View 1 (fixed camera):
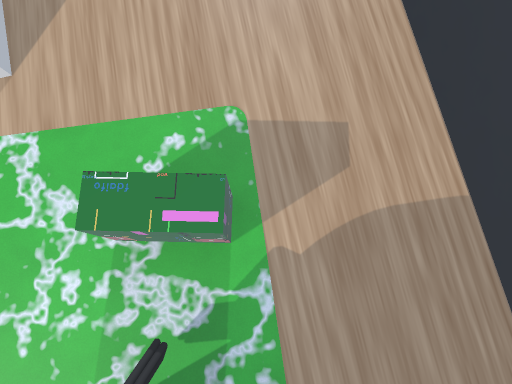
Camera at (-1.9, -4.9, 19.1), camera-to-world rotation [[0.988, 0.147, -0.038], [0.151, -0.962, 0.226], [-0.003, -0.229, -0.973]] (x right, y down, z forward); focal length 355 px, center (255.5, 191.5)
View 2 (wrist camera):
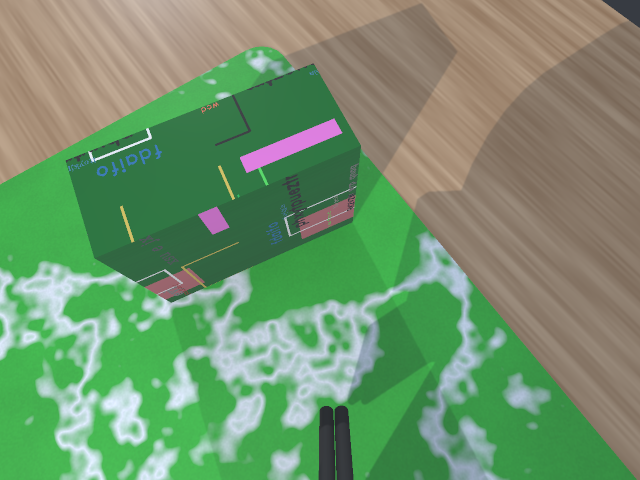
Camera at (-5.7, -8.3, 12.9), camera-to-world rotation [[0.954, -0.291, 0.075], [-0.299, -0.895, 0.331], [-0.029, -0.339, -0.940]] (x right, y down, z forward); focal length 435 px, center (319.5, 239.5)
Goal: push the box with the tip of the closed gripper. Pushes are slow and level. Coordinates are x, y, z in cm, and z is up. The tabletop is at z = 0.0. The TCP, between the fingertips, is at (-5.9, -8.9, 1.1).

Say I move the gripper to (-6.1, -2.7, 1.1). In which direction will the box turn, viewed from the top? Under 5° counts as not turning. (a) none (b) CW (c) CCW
c

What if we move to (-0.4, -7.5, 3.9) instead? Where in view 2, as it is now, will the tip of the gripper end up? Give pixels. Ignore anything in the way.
(560, 281)
